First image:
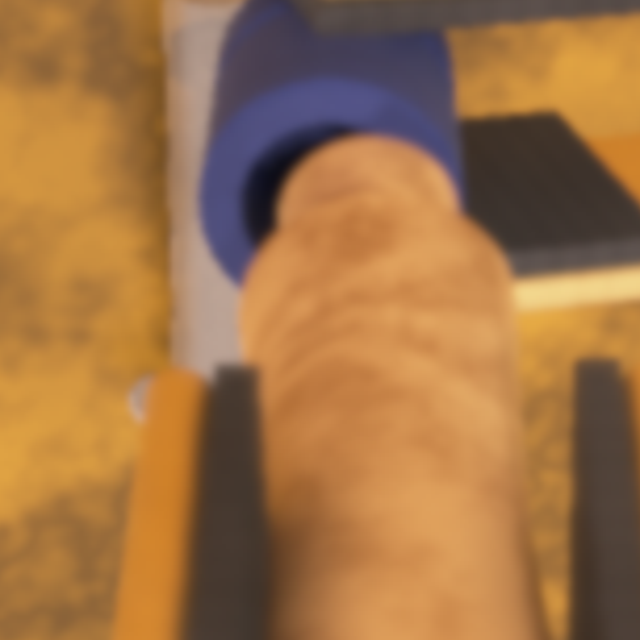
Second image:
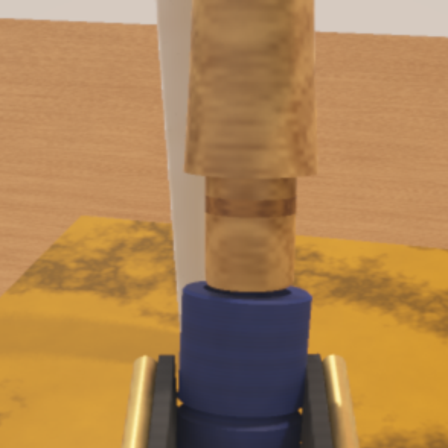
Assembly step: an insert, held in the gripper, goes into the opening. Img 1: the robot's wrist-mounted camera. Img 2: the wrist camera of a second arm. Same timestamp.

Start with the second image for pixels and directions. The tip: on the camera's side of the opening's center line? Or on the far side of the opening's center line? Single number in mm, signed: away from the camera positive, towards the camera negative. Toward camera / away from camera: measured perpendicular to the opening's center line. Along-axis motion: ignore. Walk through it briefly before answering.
The second image: tip at [249, 283], opening at [247, 289]
The first image: tip at [368, 215], opening at [330, 207]
Let g be the gap along the axis, d the offset away from the second image's camera, and s the offset to the right in the second image
s ≈ 0.2 mm
In the second image it looks 0.8 mm out along the axis: 0.99 g + 0.16 d = 0.8
In the first image it looks 2.3 mm across the axis (right is positive): -1.0 d + 0.04 s = 2.3
Solving: g = 1.2 mm, d = -2.3 mm
Answer: -2.3
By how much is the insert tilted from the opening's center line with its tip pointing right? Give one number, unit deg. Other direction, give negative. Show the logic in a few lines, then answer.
Tip at [249, 283]
30 mm back along its center line: [253, 10]
If it were straight, that would be at [266, 12]
The difference has a component of 13.1 px left
At about 9.12 px/mm, that's 13.1 / 9.12 = 1.4 mm
Its tail end leans asin(1.4 / 30) = 3° that way, so its tip points right
Answer: 3
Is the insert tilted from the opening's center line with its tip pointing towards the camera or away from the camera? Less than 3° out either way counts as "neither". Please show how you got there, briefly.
If it were straight, the insert would be seen about 81° from end-on
It's seen about 79° from end-on
Its tail end leans 81 - 79 = 2° towards the camera, so its tip points away from the camera
Answer: neither
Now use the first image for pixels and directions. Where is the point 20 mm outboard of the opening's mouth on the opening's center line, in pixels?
[324, 355]
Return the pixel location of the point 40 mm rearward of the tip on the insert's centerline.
[402, 590]
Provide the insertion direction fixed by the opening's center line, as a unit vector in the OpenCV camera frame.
[-0.01, -0.53, 0.85]
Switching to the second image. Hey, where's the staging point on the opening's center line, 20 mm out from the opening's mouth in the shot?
[257, 118]
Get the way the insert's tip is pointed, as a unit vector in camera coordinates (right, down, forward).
[-0.01, 0.94, 0.35]
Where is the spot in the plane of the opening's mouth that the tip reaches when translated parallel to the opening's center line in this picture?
[249, 292]
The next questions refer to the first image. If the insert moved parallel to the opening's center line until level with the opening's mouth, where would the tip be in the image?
[368, 207]
